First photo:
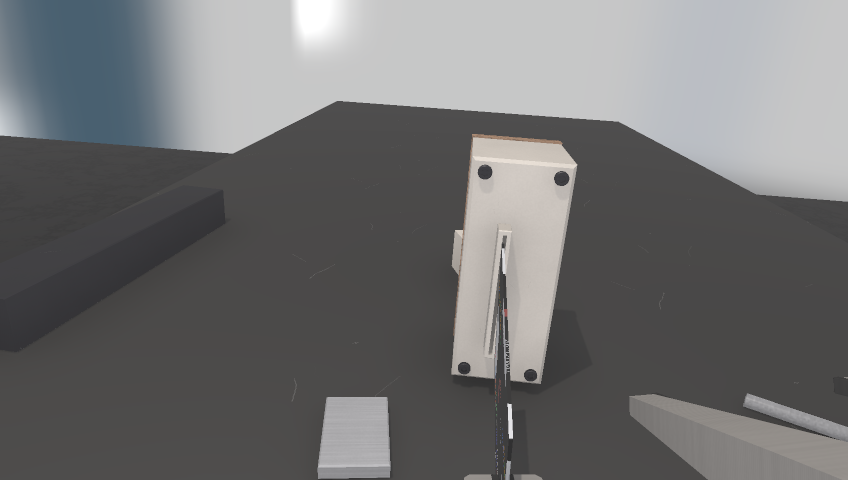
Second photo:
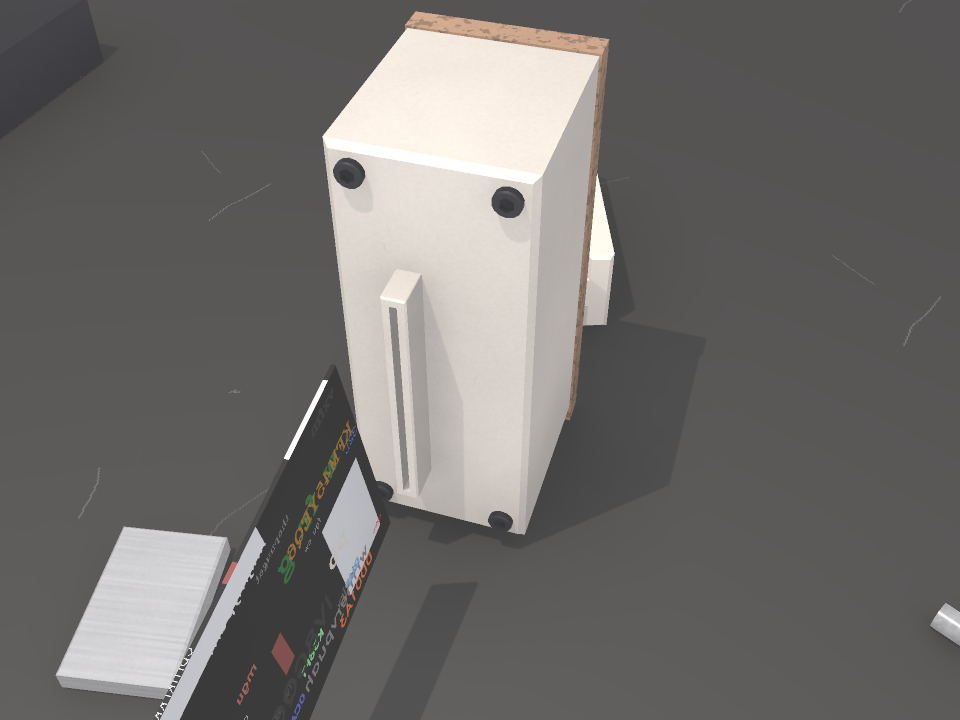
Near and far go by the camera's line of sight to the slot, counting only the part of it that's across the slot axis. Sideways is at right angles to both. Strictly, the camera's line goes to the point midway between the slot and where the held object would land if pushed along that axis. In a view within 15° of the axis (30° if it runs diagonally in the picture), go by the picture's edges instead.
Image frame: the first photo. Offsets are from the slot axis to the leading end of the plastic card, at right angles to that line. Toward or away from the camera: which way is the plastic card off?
Toward the camera

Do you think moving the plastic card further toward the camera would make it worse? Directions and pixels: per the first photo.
Yes

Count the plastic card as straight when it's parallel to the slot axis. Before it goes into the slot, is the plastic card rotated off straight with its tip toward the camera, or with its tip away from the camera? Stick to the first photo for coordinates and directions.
It's rotated with its tip toward the camera.

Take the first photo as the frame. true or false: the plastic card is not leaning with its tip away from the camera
true

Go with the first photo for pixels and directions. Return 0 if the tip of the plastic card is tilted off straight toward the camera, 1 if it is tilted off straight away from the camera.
0

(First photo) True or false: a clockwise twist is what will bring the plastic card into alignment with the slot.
True

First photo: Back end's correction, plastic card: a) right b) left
a
